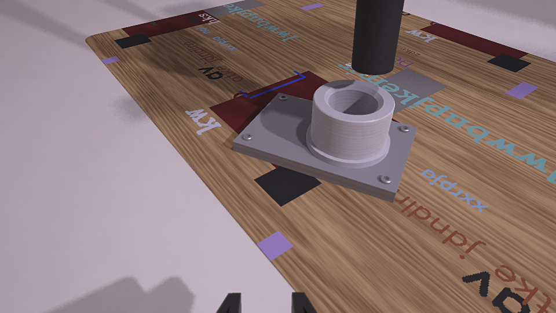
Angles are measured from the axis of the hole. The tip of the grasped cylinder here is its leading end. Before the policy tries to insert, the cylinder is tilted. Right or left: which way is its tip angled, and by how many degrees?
Right, 3 degrees
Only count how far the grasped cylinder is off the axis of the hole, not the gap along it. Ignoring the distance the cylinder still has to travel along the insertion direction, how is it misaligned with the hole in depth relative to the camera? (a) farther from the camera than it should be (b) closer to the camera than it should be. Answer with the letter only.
a
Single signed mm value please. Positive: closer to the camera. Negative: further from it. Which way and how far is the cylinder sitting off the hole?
-8.7
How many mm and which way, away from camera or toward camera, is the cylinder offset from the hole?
8.7 mm away from the camera.
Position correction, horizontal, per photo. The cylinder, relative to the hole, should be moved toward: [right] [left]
Left
